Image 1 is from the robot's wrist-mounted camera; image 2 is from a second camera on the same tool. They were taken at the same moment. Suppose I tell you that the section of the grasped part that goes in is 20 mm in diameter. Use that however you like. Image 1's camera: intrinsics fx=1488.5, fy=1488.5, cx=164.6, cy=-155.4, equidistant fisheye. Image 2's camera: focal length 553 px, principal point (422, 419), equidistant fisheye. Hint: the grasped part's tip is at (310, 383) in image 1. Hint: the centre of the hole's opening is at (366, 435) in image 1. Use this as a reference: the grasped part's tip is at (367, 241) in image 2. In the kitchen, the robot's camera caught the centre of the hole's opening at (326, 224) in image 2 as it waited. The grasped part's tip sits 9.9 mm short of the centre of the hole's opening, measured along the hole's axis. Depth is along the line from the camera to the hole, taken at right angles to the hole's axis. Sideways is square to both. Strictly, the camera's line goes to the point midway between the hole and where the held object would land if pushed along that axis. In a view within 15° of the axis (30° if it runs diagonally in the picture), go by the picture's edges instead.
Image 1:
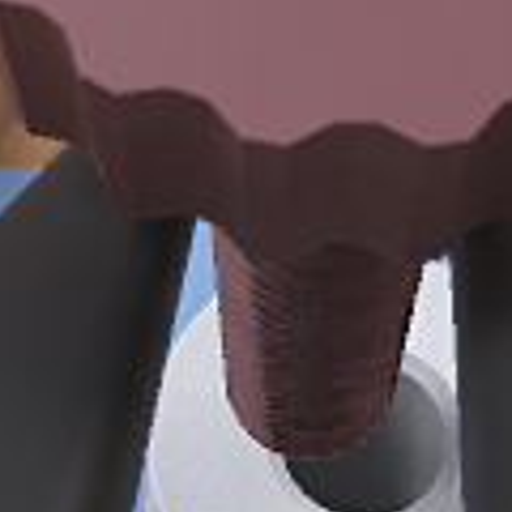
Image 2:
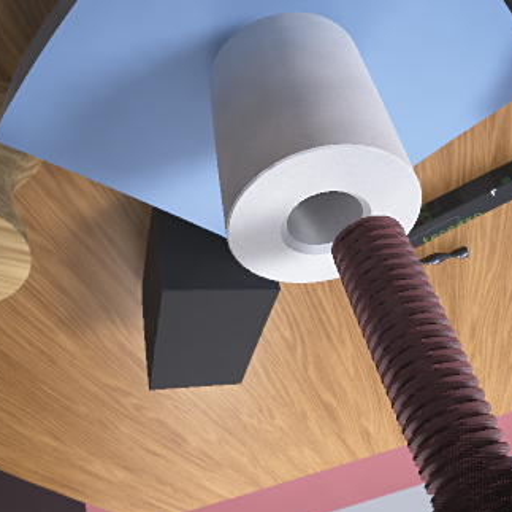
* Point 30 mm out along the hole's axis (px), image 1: (406, 356)
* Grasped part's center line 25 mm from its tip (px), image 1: (315, 309)
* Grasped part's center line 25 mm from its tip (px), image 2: (401, 317)
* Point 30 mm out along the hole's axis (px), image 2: (353, 316)
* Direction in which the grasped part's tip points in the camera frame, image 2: [-0.36, -0.86, 0.36]
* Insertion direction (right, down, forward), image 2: [-0.30, -0.90, 0.32]
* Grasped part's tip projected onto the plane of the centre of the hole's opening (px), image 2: (357, 214)
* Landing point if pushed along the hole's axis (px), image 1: (301, 408)

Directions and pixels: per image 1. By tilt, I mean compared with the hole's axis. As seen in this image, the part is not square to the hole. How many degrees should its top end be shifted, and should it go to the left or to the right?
4.2 degrees, to the right

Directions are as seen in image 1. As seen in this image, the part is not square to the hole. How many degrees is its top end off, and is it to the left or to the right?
4.2 degrees, to the left

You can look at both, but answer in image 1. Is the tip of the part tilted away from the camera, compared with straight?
Yes

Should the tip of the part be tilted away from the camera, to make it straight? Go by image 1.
No

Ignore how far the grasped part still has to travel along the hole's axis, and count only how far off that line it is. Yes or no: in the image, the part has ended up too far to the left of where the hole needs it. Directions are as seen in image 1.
Yes
